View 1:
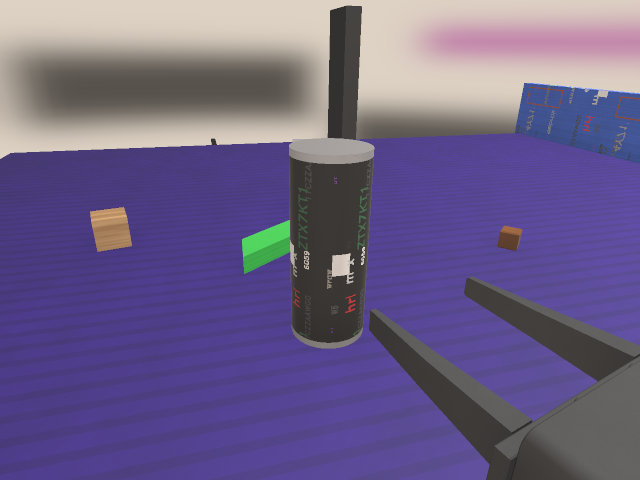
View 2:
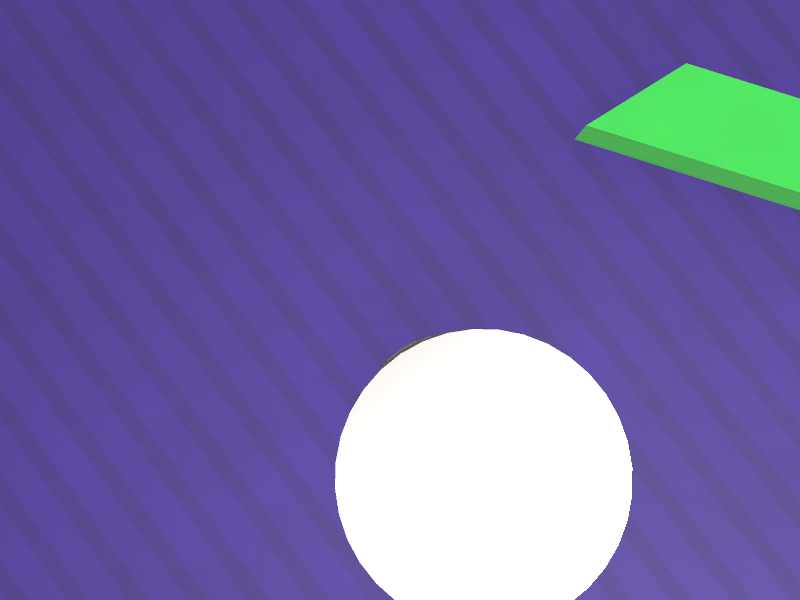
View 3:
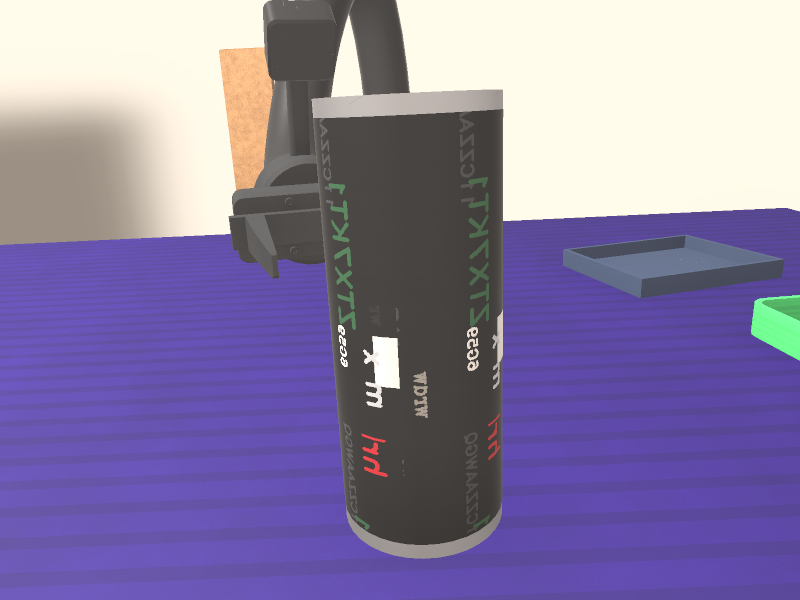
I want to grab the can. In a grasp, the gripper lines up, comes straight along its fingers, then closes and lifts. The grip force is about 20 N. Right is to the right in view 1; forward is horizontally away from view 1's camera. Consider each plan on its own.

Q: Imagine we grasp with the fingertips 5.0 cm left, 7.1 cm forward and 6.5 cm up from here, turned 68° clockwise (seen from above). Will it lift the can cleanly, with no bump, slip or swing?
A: Yes.

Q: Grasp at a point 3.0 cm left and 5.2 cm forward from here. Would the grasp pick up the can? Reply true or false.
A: false

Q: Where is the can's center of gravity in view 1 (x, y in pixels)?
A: (329, 244)

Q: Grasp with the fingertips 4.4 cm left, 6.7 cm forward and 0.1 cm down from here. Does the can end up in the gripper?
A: Yes

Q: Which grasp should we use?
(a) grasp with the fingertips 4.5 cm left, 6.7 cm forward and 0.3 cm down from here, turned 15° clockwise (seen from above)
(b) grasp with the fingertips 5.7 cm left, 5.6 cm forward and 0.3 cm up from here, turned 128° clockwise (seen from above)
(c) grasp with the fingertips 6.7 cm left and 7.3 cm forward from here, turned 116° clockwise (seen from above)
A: (a)

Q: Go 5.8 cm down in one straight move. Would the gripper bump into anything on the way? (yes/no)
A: yes
